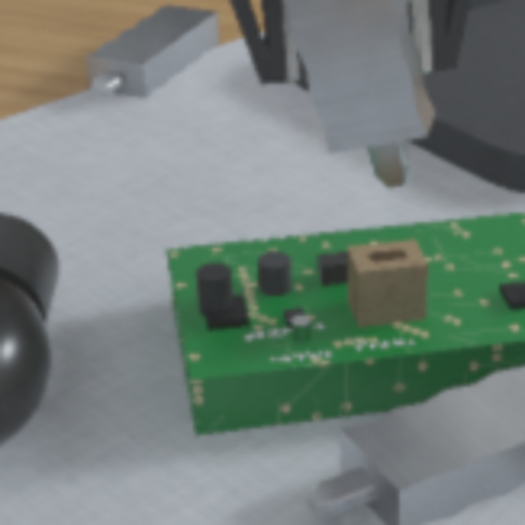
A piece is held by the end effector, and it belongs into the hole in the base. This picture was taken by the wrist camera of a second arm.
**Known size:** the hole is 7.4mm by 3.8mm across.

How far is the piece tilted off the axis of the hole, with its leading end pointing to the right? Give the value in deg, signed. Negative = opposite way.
15.7
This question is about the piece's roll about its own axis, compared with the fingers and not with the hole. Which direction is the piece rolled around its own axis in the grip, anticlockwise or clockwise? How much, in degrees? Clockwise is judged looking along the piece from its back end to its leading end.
Hard to tell from this view: probably between 36.0° clockwise and 6.0° anticlockwise. I'd look again from closer, or from another side.
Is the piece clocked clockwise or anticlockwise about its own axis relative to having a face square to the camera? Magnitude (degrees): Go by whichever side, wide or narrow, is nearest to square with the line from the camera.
Unclear from this view: probably between 32.0° clockwise and 10.0° anticlockwise. I'd look again from closer, or from another side.
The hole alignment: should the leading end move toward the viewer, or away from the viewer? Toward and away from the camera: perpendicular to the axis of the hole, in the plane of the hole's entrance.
Toward
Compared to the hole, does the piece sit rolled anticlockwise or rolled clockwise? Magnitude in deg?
Can't tell exactly from this view: somewhere between 38.0° clockwise and 4.0° anticlockwise. A closer look or another angle would help.
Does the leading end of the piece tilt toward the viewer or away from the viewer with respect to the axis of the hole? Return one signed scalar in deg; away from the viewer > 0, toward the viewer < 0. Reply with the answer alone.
-1.2
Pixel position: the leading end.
(396, 185)
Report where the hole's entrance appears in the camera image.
(387, 255)
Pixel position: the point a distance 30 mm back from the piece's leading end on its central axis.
(354, 38)
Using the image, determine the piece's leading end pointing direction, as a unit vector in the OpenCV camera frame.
[0.27, 0.80, 0.54]
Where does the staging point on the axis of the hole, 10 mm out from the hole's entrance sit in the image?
(388, 207)
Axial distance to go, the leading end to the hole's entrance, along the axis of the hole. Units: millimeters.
7.4 mm
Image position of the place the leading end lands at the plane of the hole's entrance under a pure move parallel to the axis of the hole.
(395, 219)
